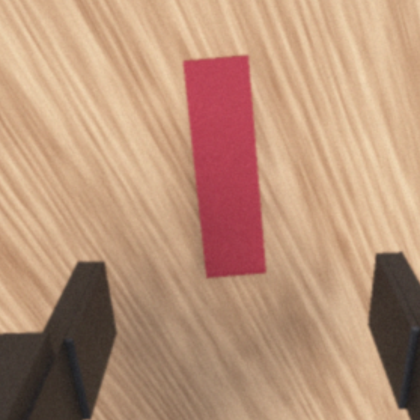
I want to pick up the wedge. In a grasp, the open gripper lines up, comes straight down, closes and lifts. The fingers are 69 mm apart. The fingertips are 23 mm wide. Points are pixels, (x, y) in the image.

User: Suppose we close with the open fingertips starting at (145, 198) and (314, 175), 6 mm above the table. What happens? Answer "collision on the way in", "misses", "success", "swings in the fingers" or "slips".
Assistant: success
